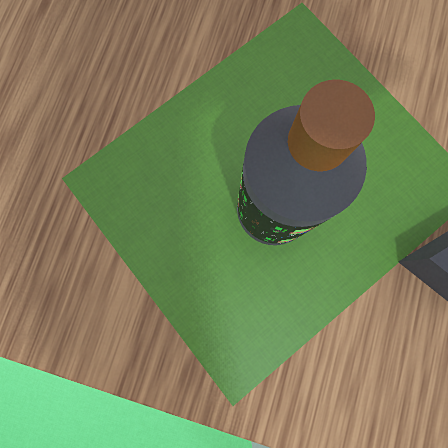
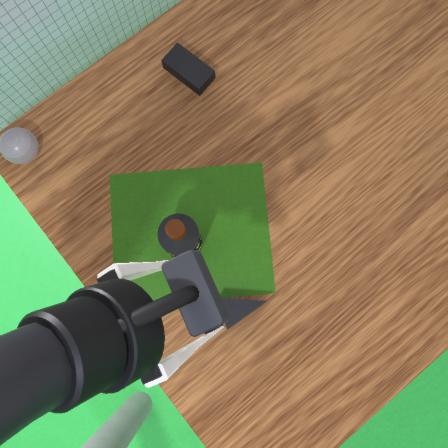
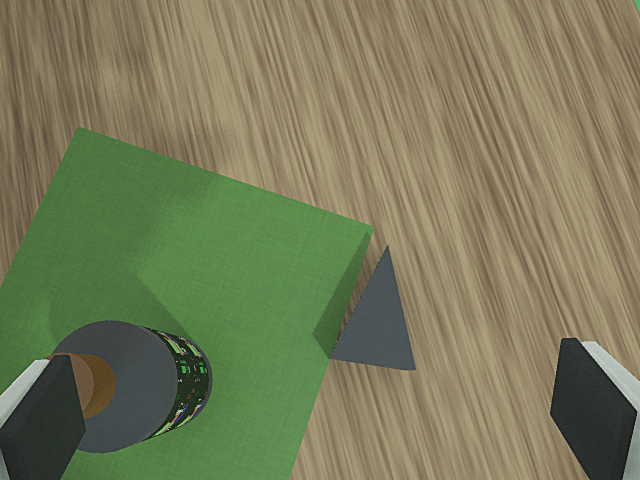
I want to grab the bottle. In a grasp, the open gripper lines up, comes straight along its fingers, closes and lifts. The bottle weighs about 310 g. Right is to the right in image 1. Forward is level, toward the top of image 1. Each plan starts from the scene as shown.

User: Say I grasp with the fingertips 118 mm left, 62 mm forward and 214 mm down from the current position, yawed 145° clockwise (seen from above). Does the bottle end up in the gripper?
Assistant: No.

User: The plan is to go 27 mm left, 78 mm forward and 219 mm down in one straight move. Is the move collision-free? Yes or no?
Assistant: No

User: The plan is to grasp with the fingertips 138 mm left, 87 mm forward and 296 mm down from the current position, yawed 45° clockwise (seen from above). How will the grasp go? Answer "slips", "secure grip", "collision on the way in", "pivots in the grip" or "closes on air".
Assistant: collision on the way in

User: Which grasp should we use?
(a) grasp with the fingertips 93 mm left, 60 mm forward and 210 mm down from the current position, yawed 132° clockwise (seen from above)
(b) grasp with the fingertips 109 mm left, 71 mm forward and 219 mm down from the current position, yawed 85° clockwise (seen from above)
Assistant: (a)

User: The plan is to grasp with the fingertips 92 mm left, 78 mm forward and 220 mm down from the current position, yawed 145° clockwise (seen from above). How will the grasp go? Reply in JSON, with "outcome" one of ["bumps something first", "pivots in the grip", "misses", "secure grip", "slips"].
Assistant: {"outcome": "slips"}

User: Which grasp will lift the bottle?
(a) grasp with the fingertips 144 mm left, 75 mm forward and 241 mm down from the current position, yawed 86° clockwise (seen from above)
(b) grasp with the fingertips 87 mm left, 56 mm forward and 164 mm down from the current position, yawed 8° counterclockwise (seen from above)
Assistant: (b)

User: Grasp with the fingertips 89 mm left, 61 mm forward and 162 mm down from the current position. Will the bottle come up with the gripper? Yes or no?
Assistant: Yes

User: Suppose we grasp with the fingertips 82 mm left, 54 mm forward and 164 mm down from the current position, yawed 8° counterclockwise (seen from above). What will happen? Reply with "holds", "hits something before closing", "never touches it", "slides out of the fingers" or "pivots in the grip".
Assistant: holds

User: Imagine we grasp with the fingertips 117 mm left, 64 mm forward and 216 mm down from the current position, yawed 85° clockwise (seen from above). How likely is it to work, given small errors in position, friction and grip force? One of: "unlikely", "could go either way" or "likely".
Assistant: unlikely

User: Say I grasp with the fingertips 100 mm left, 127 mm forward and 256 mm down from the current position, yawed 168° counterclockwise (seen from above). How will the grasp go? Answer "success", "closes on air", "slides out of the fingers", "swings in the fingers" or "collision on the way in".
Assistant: closes on air
